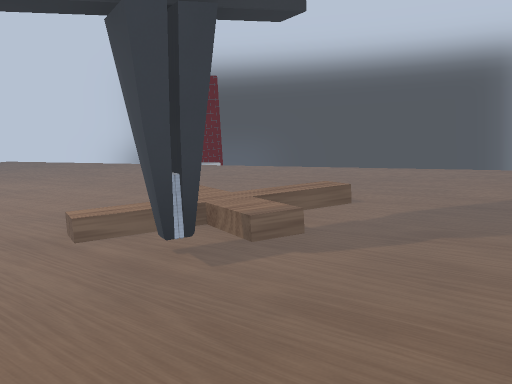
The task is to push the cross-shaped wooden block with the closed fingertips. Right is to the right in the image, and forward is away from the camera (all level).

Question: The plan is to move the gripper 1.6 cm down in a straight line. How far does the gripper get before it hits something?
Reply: About 0.7 cm
